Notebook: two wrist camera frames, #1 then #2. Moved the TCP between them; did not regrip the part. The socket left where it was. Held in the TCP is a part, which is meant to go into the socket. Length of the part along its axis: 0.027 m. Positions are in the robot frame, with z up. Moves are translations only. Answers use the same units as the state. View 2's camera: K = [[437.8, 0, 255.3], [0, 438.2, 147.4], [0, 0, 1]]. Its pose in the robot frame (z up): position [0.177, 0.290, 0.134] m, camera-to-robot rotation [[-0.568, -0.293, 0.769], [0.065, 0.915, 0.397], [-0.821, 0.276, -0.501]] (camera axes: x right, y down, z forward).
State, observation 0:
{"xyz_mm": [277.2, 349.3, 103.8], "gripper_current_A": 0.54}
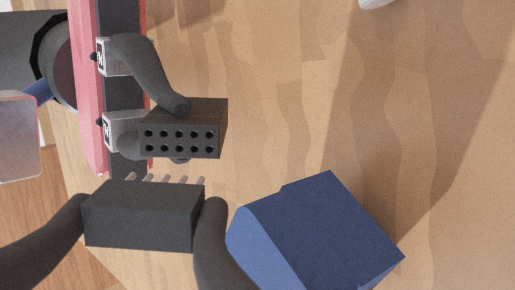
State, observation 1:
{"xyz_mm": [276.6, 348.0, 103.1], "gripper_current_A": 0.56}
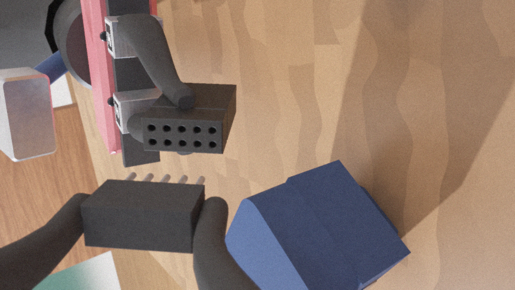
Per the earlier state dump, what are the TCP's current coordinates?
[276.6, 348.0, 103.1]
